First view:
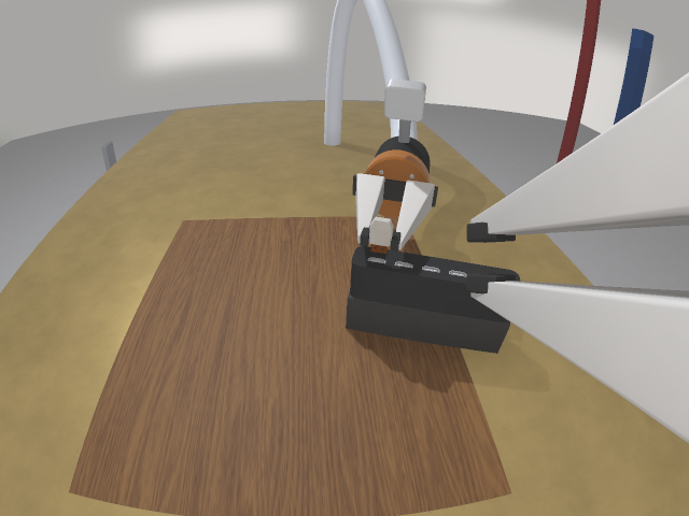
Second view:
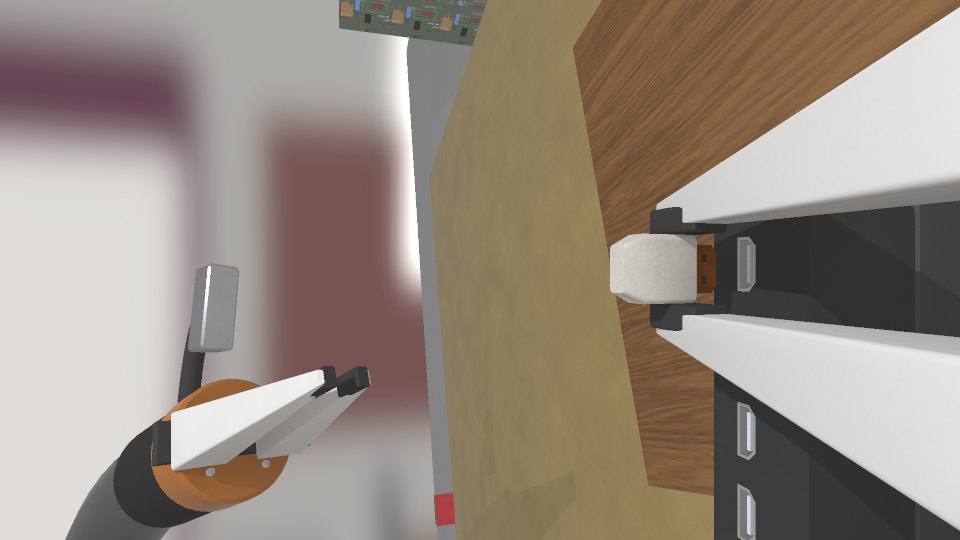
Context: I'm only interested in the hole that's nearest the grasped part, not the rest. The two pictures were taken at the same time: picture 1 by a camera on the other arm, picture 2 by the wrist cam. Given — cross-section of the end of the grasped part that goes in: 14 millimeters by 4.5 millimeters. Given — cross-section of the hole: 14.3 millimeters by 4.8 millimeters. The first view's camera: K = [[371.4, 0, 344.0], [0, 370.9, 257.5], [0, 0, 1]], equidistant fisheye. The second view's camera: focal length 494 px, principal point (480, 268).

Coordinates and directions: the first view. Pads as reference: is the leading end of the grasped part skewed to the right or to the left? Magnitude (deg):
0°

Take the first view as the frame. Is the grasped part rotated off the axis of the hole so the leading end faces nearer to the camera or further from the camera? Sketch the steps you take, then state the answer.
Leading end at (379, 251)
30 mm back along its center line: (382, 221)
If it were straight, that would be at (382, 221)
The difference has a component of 0.5 px further from the camera
At about 0.58 px/mm, that's 0.5 / 0.58 = 0.9 mm
Its back end leans asin(0.9 / 30) = 2° that way, so its leading end points nearer to the camera
=> Nearer

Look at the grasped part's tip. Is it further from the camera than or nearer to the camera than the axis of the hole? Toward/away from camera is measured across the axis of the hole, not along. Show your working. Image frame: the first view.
The first view: leading end at (379, 251), hole at (376, 260)
The second view: leading end at (710, 269), hole at (746, 264)
Let g be the gap along the axis, d the offset away from the first view's camera, and s the offset to the right in the first view
s ≈ 1.2 mm
In the first view it looks 7.8 mm out along the axis: 0.82 g + 0.57 d = 7.8
In the second view it looks 9.2 mm out along the axis: 0.71 g - 0.7 d - 0.08 s = 9.2
Solving: g = 11.0 mm, d = -2.1 mm
=> Nearer

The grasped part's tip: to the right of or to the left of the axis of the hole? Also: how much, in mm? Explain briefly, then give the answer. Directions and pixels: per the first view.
Leading end at (379, 251), hole at (376, 260)
Gap along the axis ≈ 11.0 mm
Pushed straight in, it lands at (378, 261)
Its miss has a component of 1.4 px to the right
Scale that way ≈ 1.11 px/mm
Offset = 1.4 / 1.11 = 1.3 mm
=> 1.3 mm right
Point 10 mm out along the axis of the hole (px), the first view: (377, 250)
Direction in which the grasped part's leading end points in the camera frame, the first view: [-0.04, 0.83, 0.55]
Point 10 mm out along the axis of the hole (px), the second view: (718, 264)
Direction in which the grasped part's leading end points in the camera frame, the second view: [0.95, 0.00, 0.31]
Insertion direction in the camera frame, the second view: [0.96, 0.00, 0.28]
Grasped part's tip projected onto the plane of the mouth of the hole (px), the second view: (741, 269)
